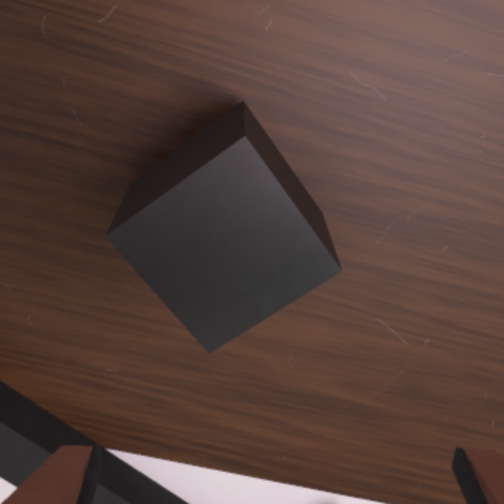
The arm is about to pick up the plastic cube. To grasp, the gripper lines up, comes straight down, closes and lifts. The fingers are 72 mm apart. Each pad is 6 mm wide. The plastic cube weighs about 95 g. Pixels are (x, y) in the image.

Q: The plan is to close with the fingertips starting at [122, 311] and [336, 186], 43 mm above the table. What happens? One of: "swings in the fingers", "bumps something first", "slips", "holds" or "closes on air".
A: holds
